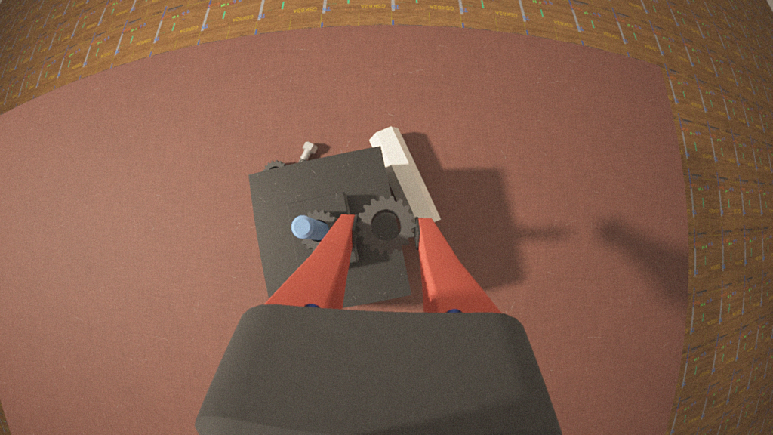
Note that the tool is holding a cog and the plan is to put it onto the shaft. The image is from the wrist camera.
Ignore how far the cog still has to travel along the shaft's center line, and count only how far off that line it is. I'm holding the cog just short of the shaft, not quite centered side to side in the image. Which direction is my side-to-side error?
Rightward.
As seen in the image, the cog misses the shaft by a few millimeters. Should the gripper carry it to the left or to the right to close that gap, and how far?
To the left, 42.9 mm
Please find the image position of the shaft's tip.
[301, 226]
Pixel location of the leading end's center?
[386, 226]
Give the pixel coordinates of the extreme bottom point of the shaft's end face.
[301, 235]
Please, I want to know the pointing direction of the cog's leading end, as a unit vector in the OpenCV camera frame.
[-0.01, 0.10, 0.99]
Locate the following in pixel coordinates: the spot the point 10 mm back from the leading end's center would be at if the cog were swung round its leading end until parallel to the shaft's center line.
[386, 225]
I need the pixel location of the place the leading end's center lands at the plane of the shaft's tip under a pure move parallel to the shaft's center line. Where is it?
[386, 227]
